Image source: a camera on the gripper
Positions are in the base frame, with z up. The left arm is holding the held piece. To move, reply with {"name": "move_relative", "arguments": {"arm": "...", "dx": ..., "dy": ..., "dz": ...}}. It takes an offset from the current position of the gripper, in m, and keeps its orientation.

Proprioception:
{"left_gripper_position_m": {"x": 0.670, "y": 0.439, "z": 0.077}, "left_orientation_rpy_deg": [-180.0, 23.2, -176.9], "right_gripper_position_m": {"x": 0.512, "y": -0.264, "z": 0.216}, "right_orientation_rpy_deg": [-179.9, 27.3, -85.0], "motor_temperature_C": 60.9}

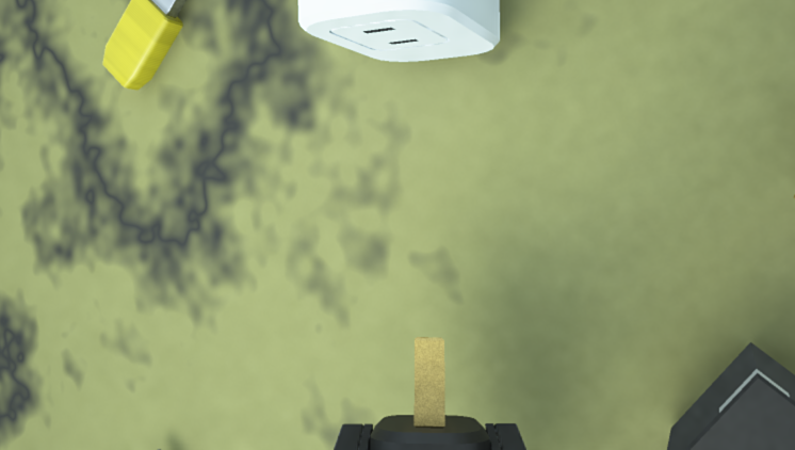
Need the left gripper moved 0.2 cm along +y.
{"name": "move_relative", "arguments": {"arm": "left", "dx": 0.000, "dy": 0.002, "dz": 0.000}}
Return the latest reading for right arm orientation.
[-179.9, 27.3, -85.0]
